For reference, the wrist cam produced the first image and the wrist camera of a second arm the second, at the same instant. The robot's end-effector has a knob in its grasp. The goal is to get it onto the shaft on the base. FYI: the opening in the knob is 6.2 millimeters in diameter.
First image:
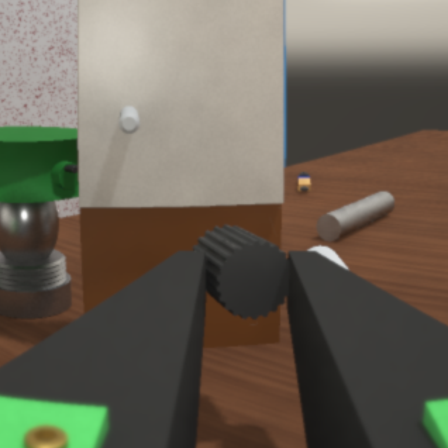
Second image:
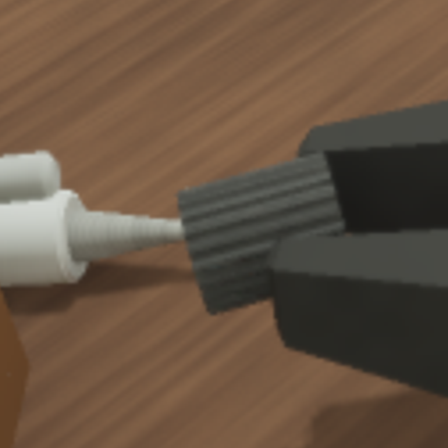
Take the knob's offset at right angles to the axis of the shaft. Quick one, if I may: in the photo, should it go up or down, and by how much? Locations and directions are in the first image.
Up, 37.1 mm
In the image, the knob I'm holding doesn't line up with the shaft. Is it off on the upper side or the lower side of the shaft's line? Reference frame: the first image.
lower
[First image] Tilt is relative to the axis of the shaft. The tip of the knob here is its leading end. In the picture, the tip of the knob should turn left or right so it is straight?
right
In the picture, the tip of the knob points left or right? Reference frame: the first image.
left
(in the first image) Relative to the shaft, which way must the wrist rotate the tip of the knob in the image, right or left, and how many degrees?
Right, 10 degrees
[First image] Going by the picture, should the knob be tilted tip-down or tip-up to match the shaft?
tip-up
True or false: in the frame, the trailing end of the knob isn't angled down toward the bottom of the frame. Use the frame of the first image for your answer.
True
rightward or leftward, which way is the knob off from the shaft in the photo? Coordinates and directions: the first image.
rightward
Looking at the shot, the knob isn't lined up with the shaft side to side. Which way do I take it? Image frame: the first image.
Left
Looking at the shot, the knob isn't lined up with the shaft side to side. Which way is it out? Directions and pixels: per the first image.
Right
